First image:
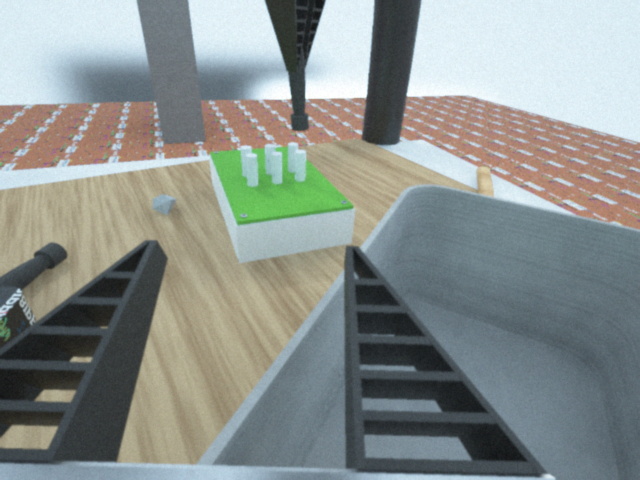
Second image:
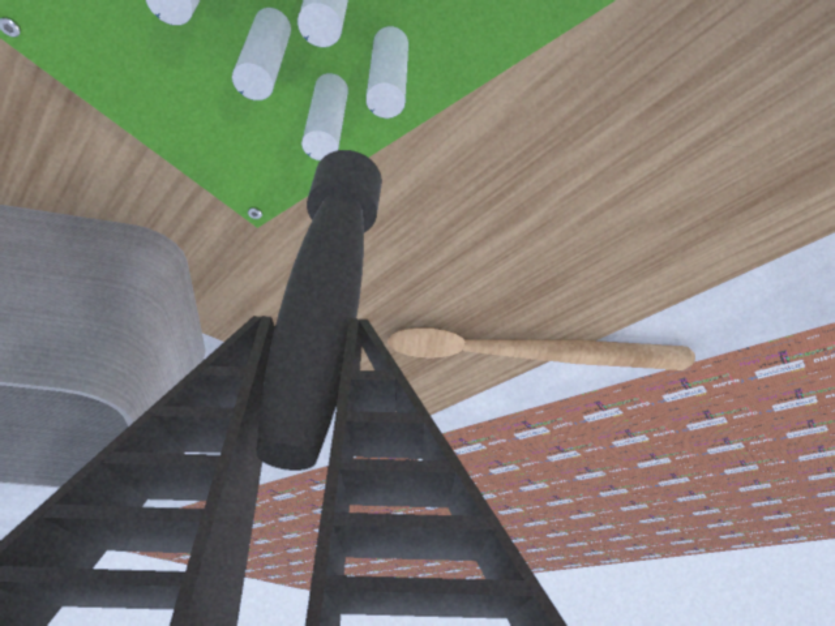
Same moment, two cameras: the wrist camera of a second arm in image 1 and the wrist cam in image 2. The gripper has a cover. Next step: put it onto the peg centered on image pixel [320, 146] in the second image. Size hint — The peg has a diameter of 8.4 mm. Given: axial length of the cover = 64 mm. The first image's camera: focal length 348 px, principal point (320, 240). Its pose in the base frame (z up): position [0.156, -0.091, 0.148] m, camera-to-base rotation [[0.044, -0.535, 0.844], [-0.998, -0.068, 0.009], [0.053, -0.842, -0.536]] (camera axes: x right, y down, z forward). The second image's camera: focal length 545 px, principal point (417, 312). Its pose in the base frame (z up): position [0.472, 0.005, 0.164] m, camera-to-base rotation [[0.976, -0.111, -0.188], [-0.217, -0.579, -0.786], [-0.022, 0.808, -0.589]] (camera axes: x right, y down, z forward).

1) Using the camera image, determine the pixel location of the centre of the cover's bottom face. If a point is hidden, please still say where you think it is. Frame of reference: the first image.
(300, 128)

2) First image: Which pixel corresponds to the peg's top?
(300, 151)

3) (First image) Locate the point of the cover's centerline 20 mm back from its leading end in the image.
(298, 102)

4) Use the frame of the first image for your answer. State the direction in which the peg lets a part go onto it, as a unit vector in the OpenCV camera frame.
[-0.05, 0.84, 0.54]

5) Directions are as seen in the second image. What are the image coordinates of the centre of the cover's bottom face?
(349, 178)

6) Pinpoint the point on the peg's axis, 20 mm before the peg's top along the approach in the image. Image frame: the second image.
(308, 204)

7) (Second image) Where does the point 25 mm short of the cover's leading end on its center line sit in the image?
(331, 258)

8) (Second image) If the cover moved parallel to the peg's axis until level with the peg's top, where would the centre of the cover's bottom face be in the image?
(355, 133)

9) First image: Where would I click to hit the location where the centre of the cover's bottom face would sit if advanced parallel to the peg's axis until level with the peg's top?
(299, 147)

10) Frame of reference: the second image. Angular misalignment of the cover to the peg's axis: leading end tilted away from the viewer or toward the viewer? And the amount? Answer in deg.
4.0° away

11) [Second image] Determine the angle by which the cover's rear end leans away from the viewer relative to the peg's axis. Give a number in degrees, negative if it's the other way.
-4.0

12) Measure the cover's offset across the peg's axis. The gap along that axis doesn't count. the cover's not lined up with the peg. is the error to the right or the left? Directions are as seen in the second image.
to the right

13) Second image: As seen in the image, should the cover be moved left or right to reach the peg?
Left

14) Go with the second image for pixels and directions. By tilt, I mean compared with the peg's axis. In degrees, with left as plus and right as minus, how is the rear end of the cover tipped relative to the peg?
+2.8°

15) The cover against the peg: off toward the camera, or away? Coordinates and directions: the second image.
toward the camera
